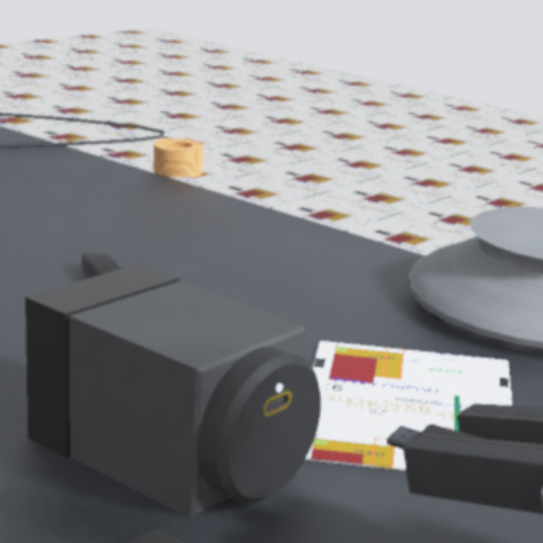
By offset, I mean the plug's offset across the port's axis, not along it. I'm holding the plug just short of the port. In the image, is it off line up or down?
up
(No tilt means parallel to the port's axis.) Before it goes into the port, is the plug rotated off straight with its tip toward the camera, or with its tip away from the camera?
It's rotated with its tip toward the camera.
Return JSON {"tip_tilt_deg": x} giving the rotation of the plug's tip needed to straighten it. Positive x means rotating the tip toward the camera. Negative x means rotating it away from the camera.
{"tip_tilt_deg": -8}
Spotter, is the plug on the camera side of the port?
No
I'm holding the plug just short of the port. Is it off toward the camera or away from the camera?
It's off away from the camera.
